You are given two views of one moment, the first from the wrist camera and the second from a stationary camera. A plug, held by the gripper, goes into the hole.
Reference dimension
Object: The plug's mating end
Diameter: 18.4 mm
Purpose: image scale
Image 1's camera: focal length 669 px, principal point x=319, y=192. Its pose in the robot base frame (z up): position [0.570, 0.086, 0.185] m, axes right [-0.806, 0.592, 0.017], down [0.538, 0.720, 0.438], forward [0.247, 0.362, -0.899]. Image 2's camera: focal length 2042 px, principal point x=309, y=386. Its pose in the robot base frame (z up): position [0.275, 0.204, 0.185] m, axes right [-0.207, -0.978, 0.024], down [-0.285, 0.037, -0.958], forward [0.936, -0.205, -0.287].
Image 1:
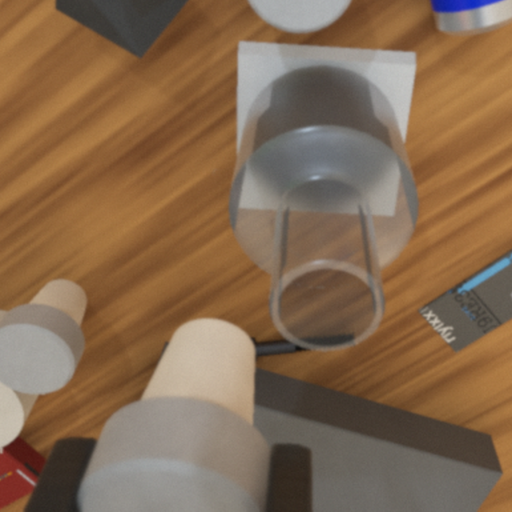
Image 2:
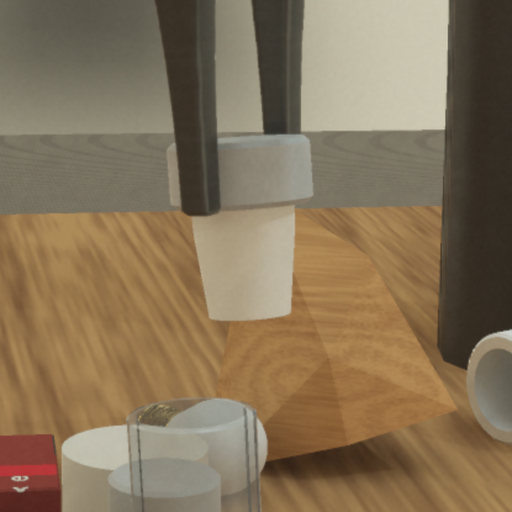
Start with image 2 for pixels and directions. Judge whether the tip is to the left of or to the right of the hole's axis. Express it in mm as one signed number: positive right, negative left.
11.3
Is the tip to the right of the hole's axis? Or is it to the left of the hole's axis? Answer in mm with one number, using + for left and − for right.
-11.3
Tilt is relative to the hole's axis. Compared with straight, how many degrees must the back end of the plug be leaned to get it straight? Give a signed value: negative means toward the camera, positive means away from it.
-5°
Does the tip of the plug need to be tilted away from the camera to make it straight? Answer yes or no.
yes
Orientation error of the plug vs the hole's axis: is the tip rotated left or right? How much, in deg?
1° right
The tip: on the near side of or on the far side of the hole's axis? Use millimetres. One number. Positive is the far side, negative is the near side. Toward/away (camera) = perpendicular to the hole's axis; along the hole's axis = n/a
17.1
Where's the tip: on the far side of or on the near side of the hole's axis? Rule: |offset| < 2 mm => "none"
Far side
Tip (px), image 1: x=213, y=349
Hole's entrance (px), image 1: x=327, y=308
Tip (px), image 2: x=250, y=314
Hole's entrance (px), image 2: x=191, y=413
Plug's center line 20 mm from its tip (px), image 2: x=242, y=205
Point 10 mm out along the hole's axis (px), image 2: x=188, y=358
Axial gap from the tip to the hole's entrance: 13.4 mm
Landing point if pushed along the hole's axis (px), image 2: x=253, y=385
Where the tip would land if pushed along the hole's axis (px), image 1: x=221, y=300
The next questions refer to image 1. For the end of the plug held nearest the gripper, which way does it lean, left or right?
left
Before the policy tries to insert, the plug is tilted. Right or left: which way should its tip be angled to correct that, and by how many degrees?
Left, 4 degrees
